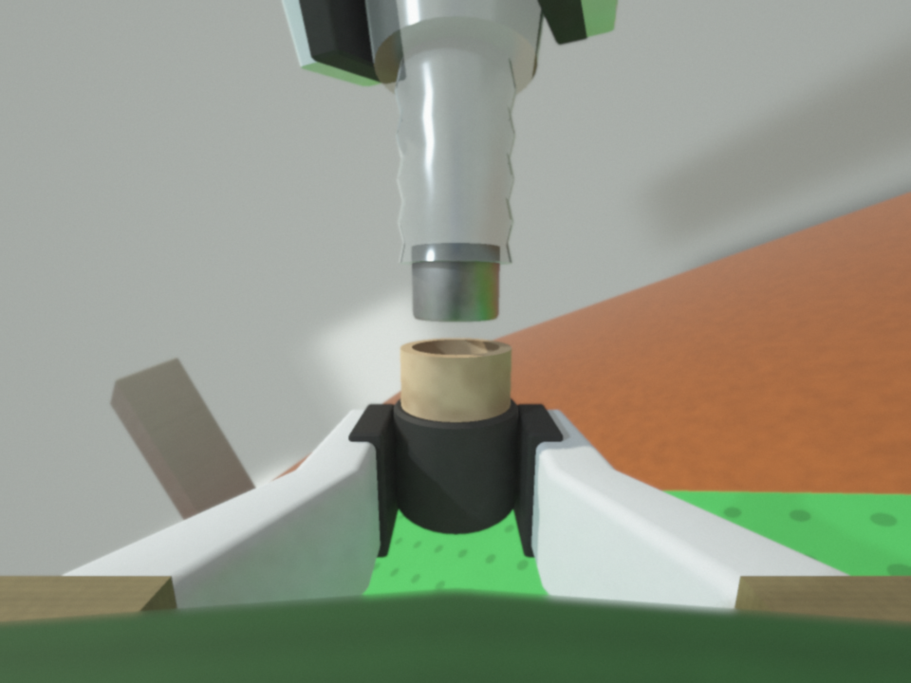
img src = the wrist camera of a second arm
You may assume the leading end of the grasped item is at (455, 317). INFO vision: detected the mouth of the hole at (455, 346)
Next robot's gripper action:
It's lined up and straight, so push it straight in.
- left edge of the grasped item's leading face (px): (415, 317)
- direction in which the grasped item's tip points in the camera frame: [0.00, 0.99, 0.15]
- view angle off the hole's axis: 80°
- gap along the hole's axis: 6 mm
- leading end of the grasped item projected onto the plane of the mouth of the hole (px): (455, 346)
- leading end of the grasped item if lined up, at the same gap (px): (455, 317)
